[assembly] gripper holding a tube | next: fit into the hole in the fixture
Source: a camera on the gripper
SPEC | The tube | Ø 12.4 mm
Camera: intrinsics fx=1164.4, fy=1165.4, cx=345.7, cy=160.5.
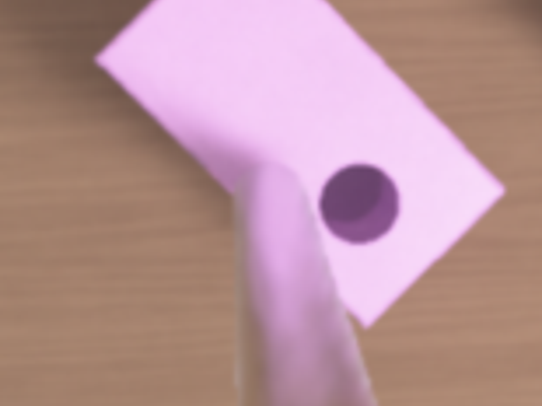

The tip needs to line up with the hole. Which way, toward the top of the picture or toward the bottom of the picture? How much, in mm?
Down, 2 mm

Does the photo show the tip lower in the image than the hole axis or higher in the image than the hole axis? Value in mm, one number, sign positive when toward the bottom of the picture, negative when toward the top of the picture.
-2

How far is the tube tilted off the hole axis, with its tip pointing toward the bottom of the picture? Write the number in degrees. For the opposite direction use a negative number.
-4.0

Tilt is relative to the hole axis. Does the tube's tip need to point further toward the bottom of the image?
Yes
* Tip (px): [270, 198]
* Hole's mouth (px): [359, 204]
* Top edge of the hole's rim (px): [359, 162]
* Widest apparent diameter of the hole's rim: 83 px
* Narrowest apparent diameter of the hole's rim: 81 px
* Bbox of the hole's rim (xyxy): [318, 162, 400, 244]
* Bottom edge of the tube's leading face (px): [270, 235]
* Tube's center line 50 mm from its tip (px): [284, 284]

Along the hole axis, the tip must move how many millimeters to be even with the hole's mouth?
Unclear when looking along the axis: roughly 0 to 19 mm. A side view would help.
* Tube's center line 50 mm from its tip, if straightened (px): [284, 256]
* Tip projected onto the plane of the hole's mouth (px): [269, 196]
